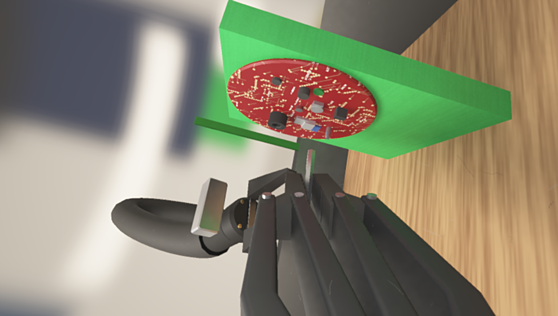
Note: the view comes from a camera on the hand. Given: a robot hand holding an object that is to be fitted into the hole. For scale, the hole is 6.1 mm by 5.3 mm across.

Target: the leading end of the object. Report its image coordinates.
(311, 150)

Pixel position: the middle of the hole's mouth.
(276, 125)

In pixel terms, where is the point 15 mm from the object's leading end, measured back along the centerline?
(309, 170)

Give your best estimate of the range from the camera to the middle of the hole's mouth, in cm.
15.4 cm

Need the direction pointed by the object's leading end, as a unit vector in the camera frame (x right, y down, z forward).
[0.15, -0.91, 0.38]

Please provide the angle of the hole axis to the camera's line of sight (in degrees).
68

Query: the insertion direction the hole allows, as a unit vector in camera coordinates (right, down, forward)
[0.21, -0.95, 0.25]

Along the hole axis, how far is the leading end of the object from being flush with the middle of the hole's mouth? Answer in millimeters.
9.9 mm

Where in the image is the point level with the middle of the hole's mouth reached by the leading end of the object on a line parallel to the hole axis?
(314, 137)

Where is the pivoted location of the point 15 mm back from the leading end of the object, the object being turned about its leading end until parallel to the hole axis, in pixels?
(307, 171)

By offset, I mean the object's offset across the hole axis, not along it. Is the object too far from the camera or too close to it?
Too far from the camera, by 7.4 mm.

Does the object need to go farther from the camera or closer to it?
Closer to the camera, by 7.4 mm.

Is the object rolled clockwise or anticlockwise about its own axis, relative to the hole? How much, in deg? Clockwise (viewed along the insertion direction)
Can't tell exactly from this view: probably between 8° clockwise and 50° anticlockwise. A closer look or another angle would help.

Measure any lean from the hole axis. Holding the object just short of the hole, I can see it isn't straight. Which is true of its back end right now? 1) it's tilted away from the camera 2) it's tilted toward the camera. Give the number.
2

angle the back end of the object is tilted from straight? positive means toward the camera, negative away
+8°

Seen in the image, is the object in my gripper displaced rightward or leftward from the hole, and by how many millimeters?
Rightward, 27.1 mm

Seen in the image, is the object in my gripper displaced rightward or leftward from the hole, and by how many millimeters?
Rightward, 27.1 mm

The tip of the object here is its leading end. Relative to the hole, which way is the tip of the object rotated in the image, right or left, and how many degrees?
Left, 4 degrees

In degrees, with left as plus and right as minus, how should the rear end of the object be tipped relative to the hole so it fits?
+4°
